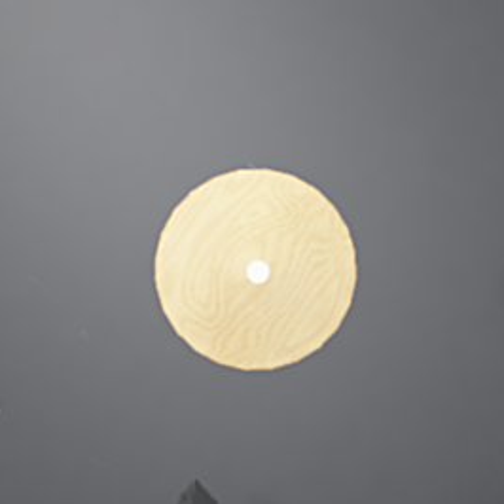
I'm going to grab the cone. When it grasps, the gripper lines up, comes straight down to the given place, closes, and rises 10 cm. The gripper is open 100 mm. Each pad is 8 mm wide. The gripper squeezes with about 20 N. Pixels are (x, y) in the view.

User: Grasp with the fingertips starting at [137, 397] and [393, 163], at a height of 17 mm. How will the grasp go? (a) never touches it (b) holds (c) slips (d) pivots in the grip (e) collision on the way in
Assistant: c
